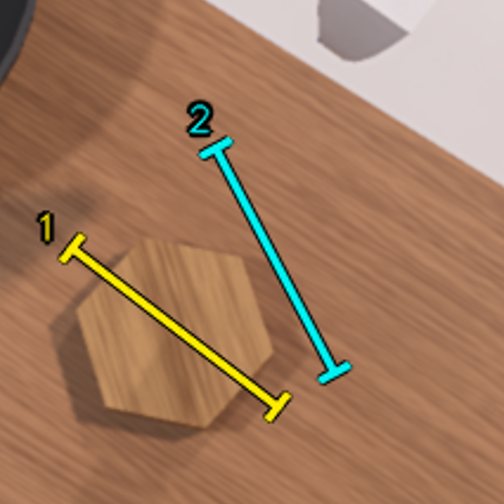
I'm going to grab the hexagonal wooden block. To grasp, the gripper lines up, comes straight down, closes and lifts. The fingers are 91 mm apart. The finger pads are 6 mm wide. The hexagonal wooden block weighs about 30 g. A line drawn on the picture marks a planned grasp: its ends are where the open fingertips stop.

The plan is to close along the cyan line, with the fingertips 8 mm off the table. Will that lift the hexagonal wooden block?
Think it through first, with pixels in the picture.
Open fingertips: (215, 148) and (334, 372)
Way in: clear.
Between the pads: nothing. They close 8 mm to the side of it.
Answer: No.
